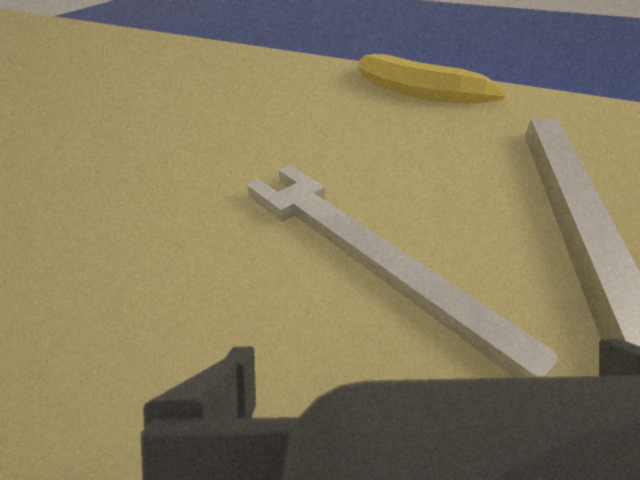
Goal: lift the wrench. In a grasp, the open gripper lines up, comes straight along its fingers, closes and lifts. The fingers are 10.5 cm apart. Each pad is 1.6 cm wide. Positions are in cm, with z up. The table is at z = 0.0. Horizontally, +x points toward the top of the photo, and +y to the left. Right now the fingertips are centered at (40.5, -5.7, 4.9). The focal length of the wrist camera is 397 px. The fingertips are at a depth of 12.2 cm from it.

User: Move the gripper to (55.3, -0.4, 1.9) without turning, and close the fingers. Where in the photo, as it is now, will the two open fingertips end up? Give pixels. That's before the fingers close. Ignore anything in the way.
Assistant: (207, 187) and (371, 183)

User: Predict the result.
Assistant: The fingers miss it, and close on air.
